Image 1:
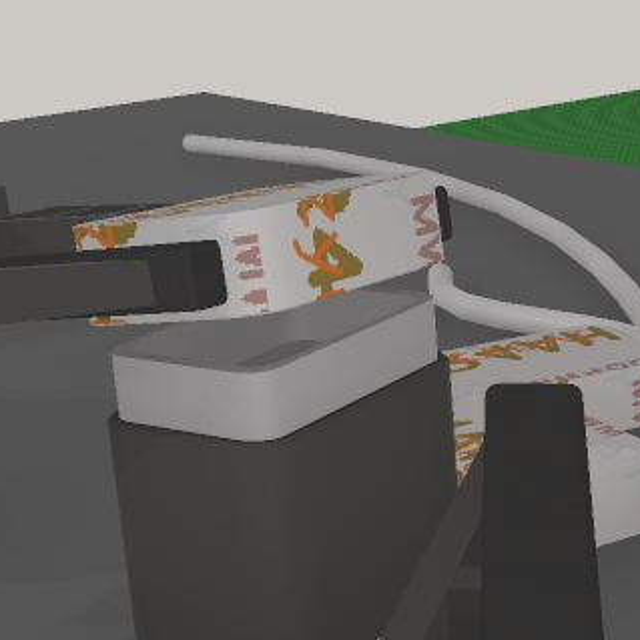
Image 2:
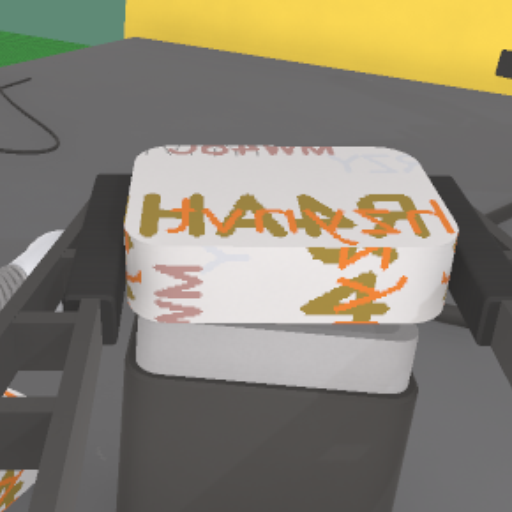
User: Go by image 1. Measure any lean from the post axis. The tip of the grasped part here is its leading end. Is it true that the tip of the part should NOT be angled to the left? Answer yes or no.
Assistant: no
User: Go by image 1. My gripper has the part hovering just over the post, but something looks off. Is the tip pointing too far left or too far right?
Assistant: Too far right.
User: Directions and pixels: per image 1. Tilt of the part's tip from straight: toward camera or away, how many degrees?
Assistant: Toward, 8.1°
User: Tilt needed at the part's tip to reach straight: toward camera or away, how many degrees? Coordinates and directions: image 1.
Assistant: Away, 8.1°
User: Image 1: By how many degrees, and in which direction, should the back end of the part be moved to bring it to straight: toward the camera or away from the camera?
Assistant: 8.1°, toward the camera
